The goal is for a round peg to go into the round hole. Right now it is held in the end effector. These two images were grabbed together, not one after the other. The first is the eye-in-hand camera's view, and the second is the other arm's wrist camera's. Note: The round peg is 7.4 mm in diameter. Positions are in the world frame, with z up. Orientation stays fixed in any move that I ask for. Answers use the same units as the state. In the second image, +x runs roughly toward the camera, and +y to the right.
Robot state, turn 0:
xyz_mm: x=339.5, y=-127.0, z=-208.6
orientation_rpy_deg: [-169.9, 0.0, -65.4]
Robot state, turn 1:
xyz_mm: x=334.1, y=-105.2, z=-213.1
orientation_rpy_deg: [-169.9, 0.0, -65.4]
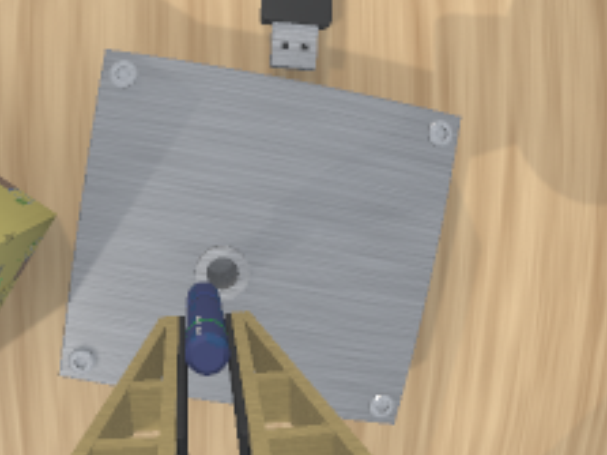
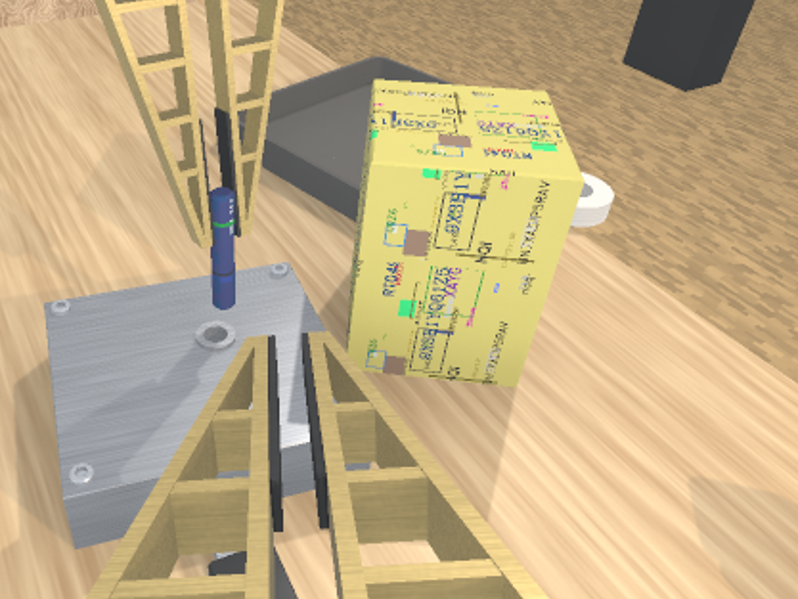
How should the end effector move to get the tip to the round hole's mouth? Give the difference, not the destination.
x=5.1, y=-3.0, z=-8.0
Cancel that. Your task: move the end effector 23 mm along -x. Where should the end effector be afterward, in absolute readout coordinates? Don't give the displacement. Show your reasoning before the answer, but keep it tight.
Now at x=334.1, y=-105.2, z=-213.1
Move by x=-23.0, y=0.0, z=0.0
x: 334.1 - 23.0 = 311.1
y: -105.2 + 0.0 = -105.2
z: -213.1 + 0.0 = -213.1
Answer: x=311.1, y=-105.2, z=-213.1
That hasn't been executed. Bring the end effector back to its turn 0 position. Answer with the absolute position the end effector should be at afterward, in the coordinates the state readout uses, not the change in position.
x=339.5, y=-127.0, z=-208.6
